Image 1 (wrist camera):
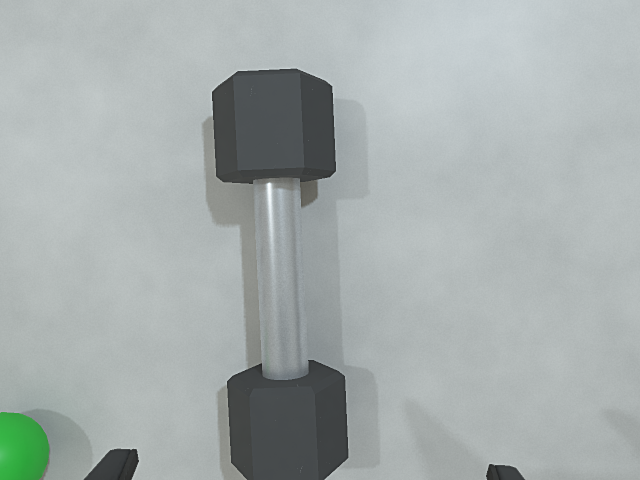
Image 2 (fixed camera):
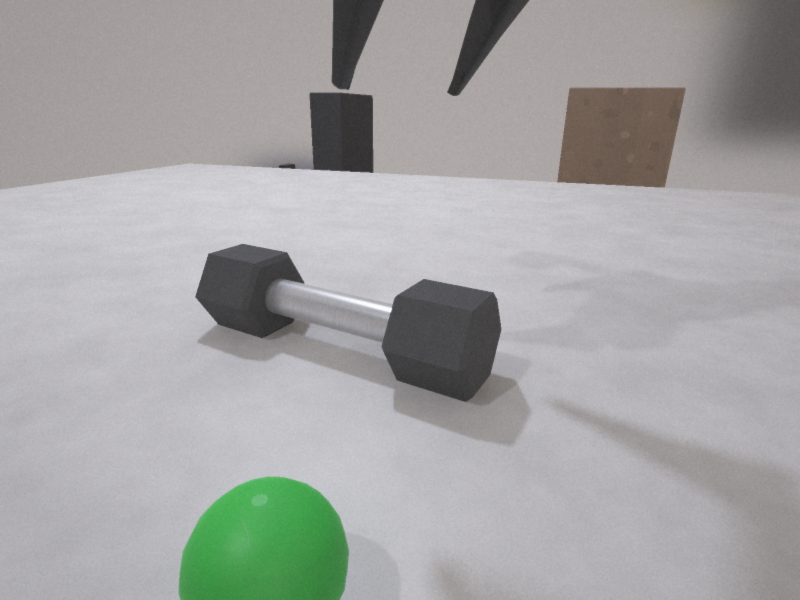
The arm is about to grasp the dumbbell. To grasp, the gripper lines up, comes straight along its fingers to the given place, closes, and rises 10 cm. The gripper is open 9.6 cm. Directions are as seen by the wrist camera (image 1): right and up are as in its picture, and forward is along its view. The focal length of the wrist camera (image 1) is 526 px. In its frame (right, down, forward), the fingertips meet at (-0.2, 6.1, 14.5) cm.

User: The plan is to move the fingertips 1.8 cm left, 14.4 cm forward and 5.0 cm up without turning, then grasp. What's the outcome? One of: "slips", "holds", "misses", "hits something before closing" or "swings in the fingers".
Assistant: holds

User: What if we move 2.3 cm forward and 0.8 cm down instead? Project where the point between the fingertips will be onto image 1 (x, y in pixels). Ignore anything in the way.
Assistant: (313, 456)

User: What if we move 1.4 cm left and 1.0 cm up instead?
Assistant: (262, 425)
